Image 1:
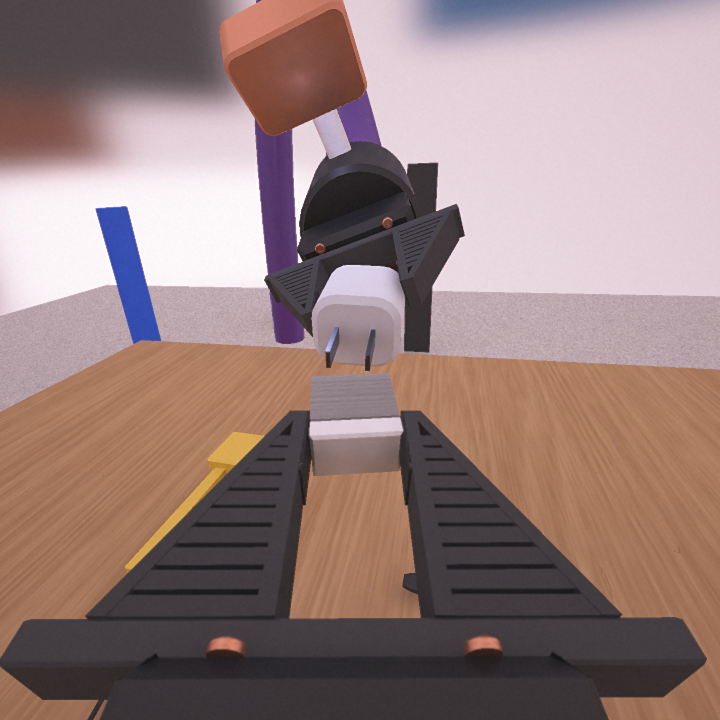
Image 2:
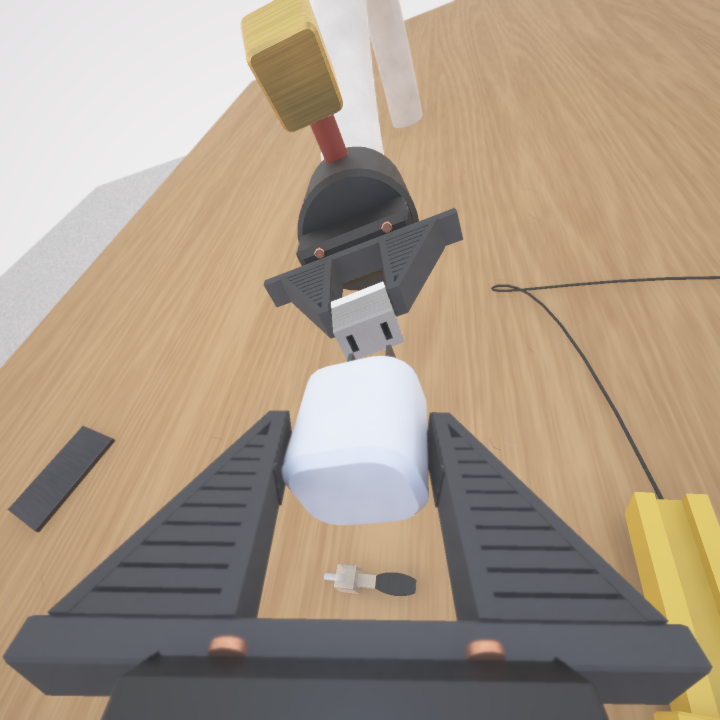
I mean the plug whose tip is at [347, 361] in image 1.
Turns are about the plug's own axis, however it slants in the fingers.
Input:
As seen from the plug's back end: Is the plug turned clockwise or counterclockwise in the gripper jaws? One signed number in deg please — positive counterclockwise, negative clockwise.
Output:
21
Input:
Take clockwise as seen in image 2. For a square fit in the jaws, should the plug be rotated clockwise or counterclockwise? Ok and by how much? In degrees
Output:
21° clockwise
